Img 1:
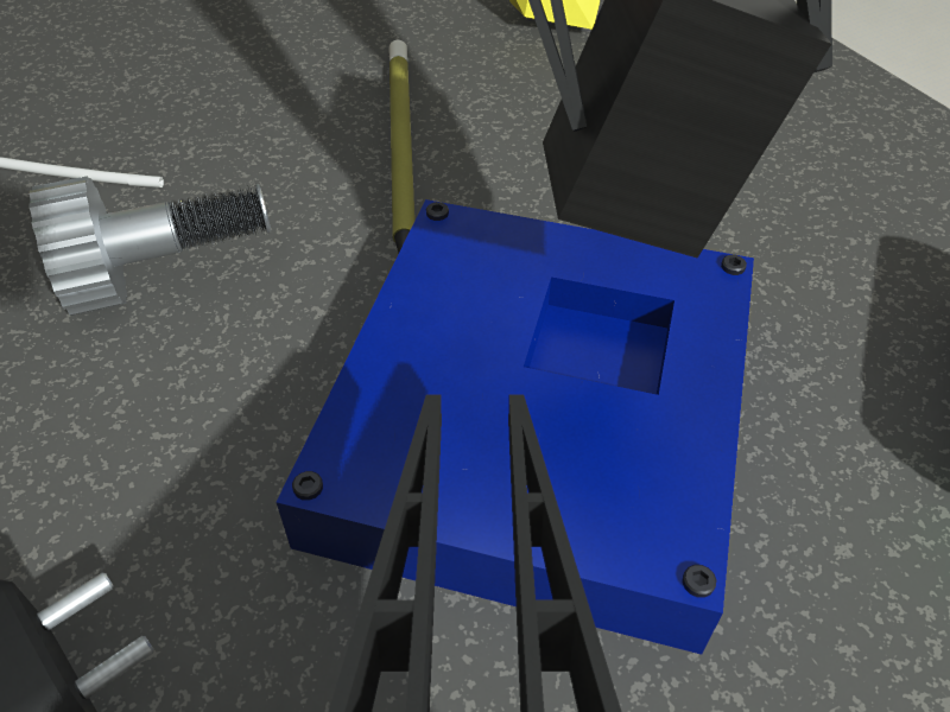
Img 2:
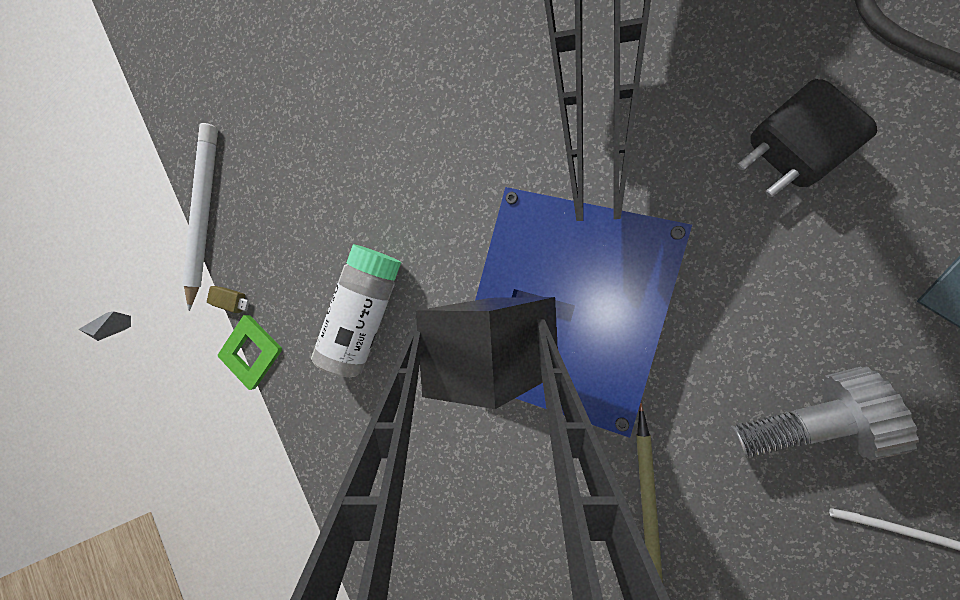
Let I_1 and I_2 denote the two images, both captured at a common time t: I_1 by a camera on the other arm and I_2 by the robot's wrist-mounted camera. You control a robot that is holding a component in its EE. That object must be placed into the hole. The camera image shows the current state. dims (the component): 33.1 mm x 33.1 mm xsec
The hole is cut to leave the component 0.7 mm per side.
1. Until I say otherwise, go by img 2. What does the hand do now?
Tilt the component's tail end 19° to the right and 7° toward the top of the picture, pivoting on its tip. Turn it 16° clockwise, as seen from its tail end. Move the component 1.5 mm to the left and 1.3 mm toward the top of the picture. Then guide it straight in.
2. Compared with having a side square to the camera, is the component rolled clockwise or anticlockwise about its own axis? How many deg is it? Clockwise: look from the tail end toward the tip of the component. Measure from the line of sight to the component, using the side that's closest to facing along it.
Clockwise, 18°
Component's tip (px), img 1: (616, 197)
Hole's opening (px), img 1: (601, 332)
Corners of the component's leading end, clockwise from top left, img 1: (542, 142), (666, 179), (697, 258), (558, 219)
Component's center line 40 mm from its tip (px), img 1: (703, 32)
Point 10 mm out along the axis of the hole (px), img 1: (606, 305)
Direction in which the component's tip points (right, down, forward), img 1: [-0.33, 0.71, 0.62]
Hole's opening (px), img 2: (535, 327)
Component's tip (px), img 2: (523, 334)
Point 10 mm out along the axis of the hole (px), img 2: (532, 328)
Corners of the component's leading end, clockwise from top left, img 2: (490, 297), (555, 296), (559, 373), (494, 367)
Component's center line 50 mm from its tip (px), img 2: (453, 357)
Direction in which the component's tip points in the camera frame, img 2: [0.57, -0.10, 0.81]
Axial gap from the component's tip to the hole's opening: 43.6 mm
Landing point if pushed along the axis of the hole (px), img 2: (538, 329)
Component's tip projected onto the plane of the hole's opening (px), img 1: (595, 328)
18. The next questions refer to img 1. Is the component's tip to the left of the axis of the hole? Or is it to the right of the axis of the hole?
Left
